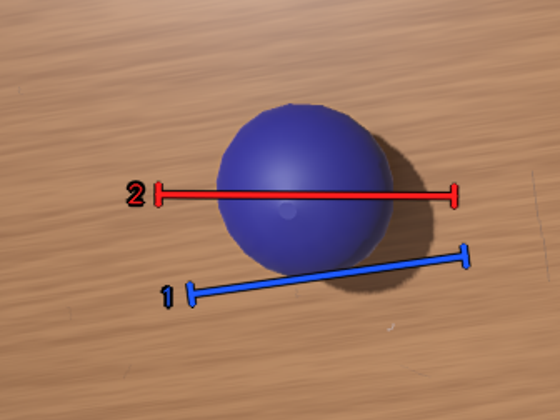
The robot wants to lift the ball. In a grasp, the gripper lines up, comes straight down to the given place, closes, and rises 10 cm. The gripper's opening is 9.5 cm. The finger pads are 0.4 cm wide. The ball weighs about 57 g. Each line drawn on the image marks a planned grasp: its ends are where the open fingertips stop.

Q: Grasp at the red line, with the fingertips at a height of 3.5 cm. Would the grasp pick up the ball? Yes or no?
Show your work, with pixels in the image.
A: Open fingertips: (158, 194) and (454, 196)
Way in: clear.
The fingers overlap it by 2.2 cm from their tips.
Width at the pads: 5.3 cm
Once gripped, the pads press on it about 10° from head-on.
Weight: about 57 g
Center of mass: (307, 192), 0.1 cm horizontally from the middle of where it's gripped
The pads can hold that.
Answer: Yes
